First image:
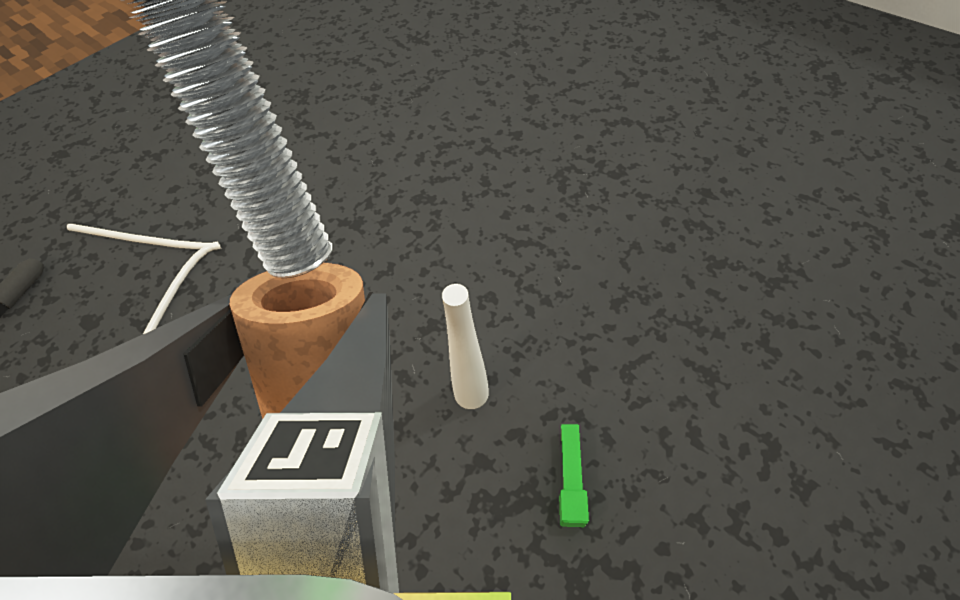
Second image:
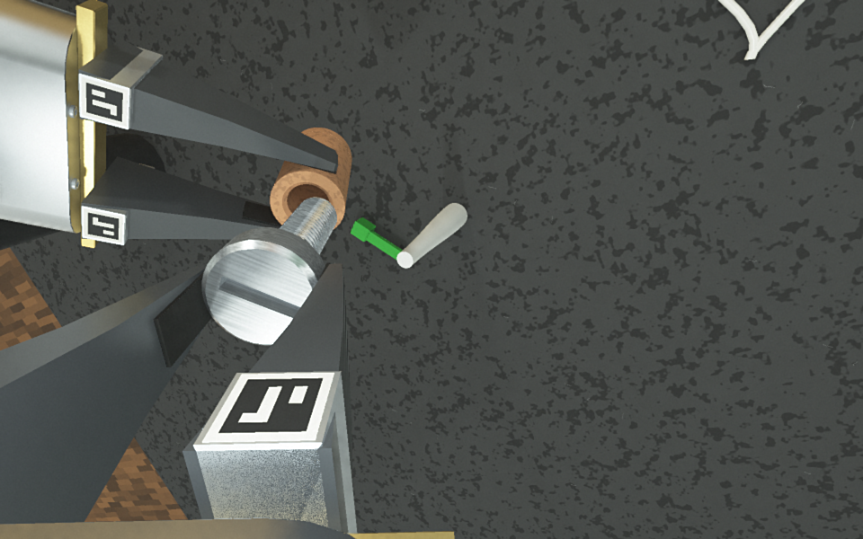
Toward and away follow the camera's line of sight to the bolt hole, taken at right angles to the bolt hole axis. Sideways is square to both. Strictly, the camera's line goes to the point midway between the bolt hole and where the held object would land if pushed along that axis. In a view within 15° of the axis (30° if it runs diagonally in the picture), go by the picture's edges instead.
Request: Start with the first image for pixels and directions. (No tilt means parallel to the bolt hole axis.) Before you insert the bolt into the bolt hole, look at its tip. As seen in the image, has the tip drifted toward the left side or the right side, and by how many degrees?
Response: The right side, 13 degrees
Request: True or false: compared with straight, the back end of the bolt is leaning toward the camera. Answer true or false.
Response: true
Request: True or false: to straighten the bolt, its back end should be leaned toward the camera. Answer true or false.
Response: false
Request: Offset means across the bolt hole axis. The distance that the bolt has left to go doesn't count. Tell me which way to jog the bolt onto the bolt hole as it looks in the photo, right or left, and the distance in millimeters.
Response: Left, 2 millimeters
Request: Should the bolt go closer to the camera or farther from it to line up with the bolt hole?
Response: Closer
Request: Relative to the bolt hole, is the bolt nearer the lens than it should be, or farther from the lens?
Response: Farther
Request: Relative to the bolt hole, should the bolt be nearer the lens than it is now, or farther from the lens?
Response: Nearer
